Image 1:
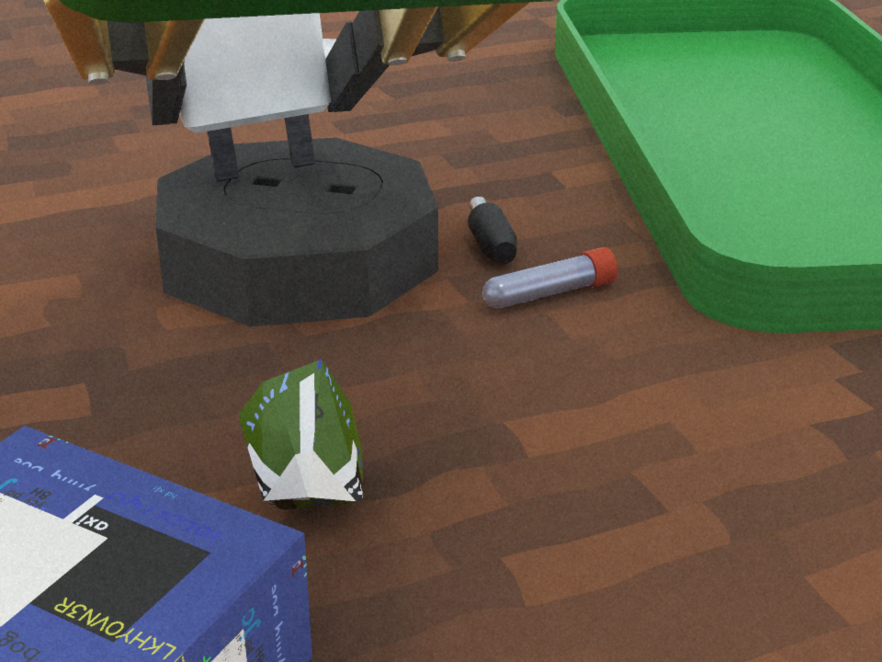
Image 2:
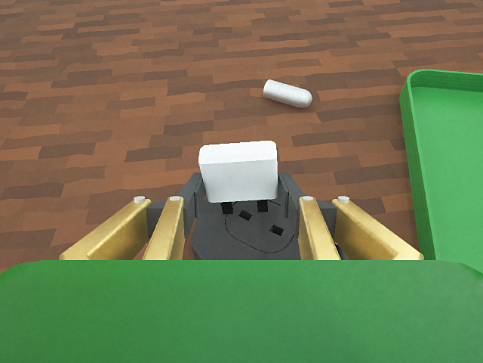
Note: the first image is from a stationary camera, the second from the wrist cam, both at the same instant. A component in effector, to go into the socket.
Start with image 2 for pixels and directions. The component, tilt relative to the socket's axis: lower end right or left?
right
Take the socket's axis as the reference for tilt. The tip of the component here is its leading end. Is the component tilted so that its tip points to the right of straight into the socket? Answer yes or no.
yes
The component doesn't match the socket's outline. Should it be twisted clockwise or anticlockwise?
clockwise
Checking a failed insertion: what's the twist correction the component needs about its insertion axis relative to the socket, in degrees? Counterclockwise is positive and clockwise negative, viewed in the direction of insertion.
-30°
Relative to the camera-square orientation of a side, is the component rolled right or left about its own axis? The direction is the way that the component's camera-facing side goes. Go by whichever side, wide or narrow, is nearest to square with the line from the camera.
left
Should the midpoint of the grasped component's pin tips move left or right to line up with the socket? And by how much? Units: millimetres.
9.5 mm right
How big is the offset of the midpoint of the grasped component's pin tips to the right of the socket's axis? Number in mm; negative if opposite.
-9.5
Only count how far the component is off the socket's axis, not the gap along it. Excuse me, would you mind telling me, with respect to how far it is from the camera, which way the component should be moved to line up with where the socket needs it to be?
Nearer the camera
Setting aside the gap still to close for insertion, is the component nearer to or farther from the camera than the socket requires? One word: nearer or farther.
farther
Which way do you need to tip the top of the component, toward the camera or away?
toward
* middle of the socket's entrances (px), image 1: (303, 185)
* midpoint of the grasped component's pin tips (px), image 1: (265, 171)
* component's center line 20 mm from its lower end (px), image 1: (254, 102)
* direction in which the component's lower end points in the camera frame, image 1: [0.10, 0.90, 0.42]
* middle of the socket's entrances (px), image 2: (260, 222)
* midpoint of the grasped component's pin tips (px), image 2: (245, 211)
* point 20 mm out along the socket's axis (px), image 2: (261, 204)
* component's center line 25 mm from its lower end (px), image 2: (241, 183)
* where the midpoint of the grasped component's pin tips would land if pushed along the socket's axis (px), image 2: (245, 213)
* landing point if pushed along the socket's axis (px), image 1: (266, 179)
